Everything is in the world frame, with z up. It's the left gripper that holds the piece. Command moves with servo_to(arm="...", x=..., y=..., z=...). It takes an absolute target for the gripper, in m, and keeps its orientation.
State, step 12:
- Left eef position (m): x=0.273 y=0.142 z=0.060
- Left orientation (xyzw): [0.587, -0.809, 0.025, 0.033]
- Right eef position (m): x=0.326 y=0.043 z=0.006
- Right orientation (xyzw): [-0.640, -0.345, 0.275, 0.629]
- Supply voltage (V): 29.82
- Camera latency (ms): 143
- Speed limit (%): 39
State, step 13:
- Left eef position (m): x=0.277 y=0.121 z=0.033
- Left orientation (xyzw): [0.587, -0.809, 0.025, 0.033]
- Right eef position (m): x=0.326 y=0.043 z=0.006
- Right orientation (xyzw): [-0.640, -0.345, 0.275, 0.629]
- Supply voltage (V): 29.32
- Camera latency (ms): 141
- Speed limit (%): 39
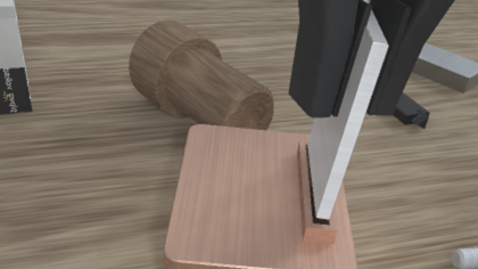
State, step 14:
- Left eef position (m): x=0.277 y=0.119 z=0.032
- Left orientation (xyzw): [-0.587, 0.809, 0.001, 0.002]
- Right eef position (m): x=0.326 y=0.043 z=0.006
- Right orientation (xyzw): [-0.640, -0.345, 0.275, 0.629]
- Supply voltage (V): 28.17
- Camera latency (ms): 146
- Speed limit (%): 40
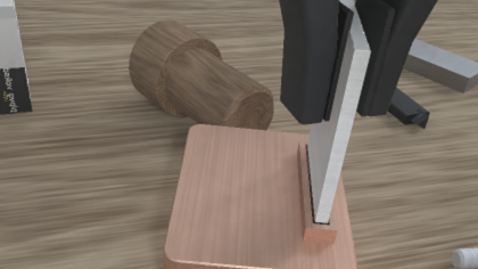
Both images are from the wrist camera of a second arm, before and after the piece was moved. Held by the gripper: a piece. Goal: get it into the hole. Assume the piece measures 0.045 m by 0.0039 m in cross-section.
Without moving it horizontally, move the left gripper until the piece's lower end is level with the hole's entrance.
servo_to(arm="left", x=0.277, y=0.119, z=0.032)
